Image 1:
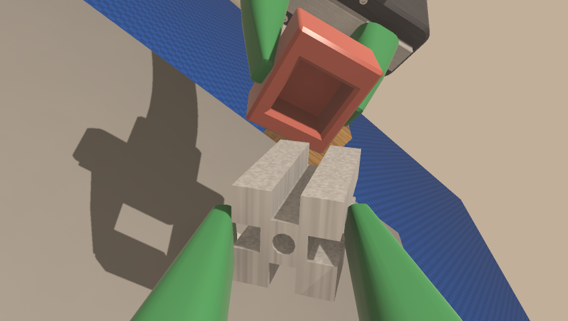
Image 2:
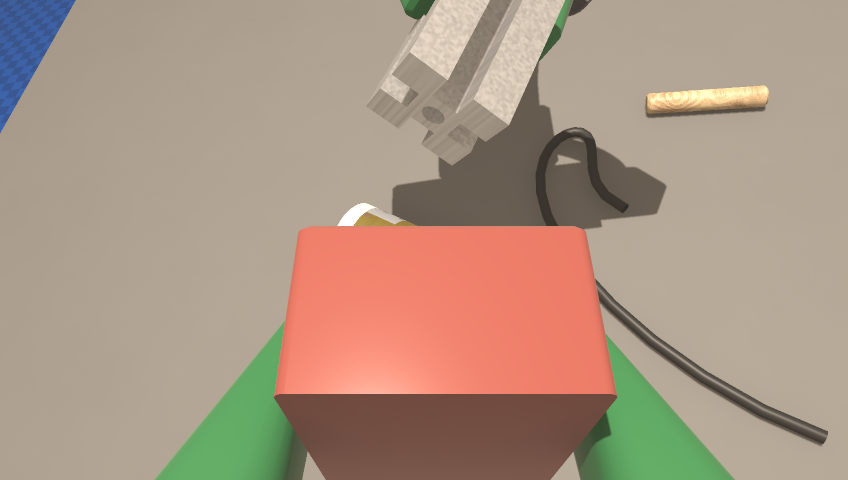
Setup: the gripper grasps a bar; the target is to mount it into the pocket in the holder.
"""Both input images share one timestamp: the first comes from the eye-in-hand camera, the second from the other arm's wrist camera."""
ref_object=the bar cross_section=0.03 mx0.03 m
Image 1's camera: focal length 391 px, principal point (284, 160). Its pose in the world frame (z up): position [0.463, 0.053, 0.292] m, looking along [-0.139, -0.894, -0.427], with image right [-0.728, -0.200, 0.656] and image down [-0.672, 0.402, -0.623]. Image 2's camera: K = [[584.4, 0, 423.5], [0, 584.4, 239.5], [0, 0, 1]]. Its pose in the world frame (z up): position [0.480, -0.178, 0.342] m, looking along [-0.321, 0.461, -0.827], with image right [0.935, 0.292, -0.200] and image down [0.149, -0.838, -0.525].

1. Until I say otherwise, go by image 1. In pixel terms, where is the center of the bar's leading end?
(317, 181)
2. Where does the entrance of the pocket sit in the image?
(311, 101)
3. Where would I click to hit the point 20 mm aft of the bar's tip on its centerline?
(305, 203)
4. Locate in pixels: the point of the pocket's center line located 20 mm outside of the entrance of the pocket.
(314, 122)
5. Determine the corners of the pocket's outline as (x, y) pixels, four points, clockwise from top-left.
(300, 61), (355, 90), (320, 136), (269, 111)
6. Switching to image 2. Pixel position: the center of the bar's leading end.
(433, 115)
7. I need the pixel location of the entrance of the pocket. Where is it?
(435, 304)
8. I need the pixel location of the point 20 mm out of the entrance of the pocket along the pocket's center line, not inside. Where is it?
(434, 224)
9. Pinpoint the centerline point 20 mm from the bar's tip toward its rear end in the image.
(461, 61)
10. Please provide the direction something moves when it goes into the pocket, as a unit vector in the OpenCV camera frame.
[0.00, 0.83, -0.56]
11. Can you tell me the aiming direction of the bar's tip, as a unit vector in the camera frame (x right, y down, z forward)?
[-0.39, 0.83, -0.40]
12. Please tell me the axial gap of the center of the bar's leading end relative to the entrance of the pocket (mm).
58
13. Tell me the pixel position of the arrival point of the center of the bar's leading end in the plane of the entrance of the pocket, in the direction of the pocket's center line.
(435, 311)
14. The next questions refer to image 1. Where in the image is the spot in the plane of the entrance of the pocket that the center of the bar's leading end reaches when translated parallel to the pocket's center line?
(307, 106)
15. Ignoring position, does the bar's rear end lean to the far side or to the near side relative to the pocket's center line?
Near side
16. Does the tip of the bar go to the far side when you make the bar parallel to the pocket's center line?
No
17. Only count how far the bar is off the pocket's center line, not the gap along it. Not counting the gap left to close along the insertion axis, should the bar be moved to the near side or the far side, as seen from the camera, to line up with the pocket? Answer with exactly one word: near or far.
near
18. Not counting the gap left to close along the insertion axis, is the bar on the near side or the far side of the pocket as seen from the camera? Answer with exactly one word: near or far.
far
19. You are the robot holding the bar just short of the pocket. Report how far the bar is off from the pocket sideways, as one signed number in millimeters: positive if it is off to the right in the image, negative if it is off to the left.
-2 mm
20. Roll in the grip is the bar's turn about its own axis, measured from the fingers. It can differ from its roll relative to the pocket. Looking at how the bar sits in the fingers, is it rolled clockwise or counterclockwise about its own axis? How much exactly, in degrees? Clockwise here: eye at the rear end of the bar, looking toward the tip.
2.7° clockwise
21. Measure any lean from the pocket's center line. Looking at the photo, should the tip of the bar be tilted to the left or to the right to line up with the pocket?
To the left.
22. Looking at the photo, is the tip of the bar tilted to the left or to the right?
To the right.
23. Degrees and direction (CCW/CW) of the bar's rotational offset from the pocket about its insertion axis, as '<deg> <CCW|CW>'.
29.5 CCW
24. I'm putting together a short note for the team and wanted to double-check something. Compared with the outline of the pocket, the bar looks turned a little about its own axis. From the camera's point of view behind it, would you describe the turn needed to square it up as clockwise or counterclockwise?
Clockwise
